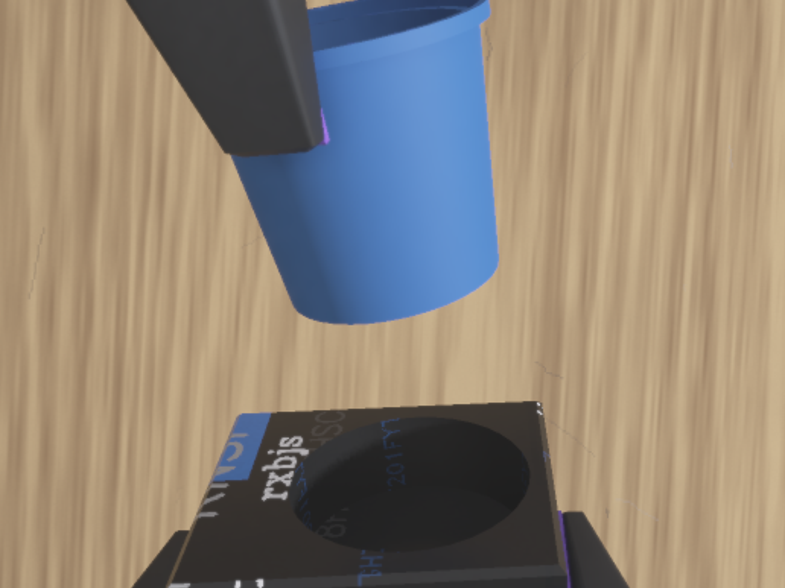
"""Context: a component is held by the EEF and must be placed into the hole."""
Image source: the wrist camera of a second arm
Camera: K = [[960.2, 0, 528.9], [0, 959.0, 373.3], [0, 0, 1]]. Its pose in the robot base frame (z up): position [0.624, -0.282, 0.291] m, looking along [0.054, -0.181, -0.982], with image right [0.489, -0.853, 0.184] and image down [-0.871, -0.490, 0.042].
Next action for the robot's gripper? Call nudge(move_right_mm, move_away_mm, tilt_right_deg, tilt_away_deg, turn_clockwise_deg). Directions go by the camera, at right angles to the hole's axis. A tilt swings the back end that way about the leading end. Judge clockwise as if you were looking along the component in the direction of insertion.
nudge(-0.3, -6.7, 8, 0, 0)

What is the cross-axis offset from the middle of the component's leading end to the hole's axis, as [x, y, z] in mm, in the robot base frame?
[-2.7, -1.1, 6.1]

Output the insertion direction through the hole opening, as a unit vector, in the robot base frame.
[-0.74, -0.53, -0.42]

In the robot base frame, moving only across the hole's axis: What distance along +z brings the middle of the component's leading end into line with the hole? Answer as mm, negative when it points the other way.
6.1

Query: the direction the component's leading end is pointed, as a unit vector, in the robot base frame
[-0.65, -0.64, -0.41]

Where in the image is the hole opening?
[410, 477]

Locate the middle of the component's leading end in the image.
[395, 276]

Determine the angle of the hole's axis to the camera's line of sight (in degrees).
56.6

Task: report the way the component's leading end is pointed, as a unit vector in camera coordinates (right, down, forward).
[0.15, 0.86, 0.48]

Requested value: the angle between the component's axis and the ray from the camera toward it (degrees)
68.3

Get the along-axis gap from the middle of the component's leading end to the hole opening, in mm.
30.4

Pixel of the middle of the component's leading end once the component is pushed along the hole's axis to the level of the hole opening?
[411, 453]

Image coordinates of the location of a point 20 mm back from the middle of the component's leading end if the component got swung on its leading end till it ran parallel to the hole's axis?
[383, 138]

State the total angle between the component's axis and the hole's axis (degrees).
8.0
